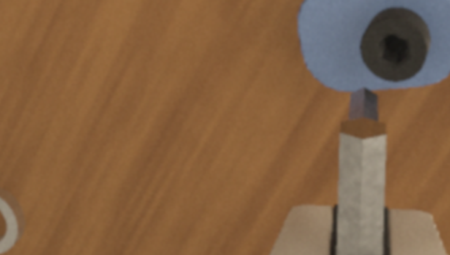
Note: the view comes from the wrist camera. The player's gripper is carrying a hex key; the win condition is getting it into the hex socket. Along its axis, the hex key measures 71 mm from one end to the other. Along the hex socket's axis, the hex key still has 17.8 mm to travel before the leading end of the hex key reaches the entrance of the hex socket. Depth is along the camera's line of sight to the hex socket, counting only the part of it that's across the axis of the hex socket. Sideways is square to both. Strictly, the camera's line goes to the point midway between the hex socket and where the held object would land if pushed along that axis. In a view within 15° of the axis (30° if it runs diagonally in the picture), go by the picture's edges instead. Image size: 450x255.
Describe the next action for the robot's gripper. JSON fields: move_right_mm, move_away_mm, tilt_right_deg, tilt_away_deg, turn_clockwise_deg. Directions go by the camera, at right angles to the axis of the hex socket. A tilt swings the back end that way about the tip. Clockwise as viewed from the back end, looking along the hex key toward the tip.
{"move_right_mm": 1.1, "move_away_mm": -7.5, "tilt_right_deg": -9, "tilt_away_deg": 5, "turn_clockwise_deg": -11}
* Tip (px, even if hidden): [363, 101]
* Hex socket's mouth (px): [392, 50]
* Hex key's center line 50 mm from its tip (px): [360, 218]
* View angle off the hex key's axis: 22°
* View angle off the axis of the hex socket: 21°
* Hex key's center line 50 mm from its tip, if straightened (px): [308, 218]
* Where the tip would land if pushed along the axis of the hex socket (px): [377, 73]
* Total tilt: 10°
